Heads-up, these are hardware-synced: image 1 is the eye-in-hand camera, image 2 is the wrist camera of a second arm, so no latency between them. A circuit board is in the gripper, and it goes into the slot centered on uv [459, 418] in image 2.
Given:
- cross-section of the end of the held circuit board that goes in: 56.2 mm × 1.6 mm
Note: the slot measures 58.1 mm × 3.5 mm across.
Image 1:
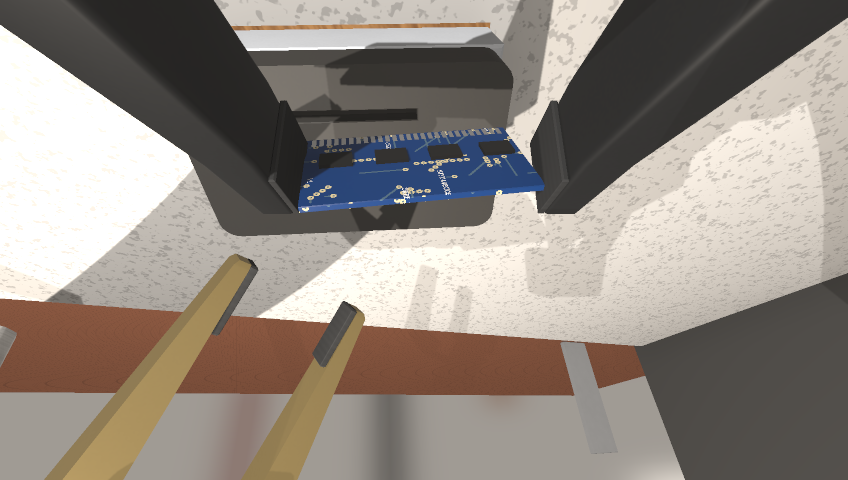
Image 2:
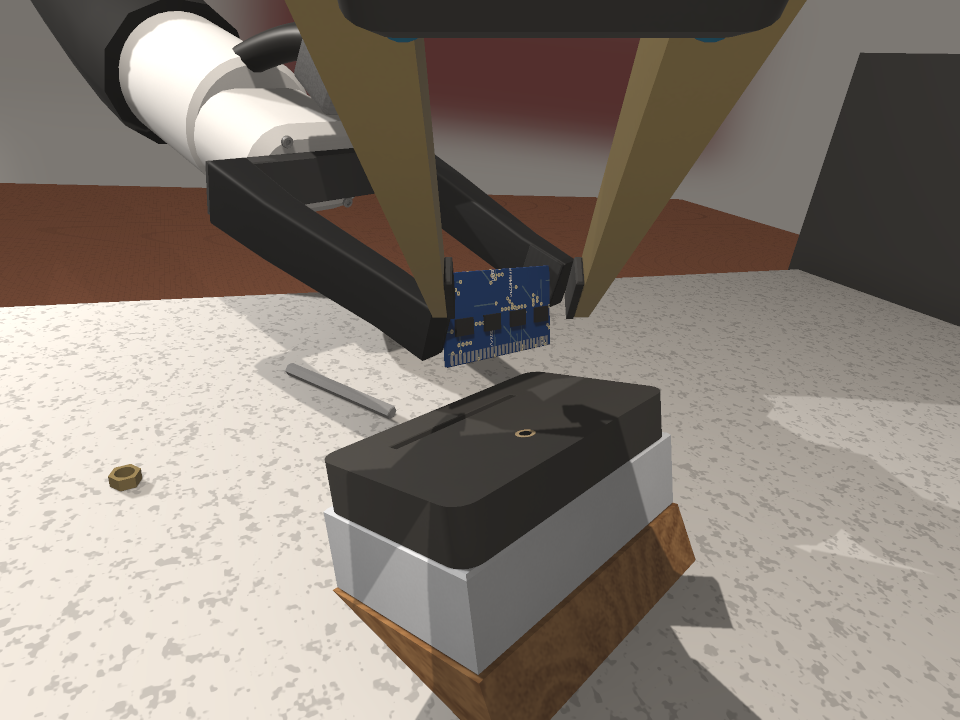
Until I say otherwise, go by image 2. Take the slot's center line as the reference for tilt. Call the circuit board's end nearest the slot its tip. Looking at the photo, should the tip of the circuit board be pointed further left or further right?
It should be pointed further right.
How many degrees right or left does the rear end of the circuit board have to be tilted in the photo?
4° left.
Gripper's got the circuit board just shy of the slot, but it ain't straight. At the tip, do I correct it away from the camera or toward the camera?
Away
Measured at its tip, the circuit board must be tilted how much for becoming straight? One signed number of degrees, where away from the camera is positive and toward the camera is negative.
+3°
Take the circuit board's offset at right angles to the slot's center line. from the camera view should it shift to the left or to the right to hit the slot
to the left
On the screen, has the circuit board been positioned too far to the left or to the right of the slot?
It has been positioned too far to the right.
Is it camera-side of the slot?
No.
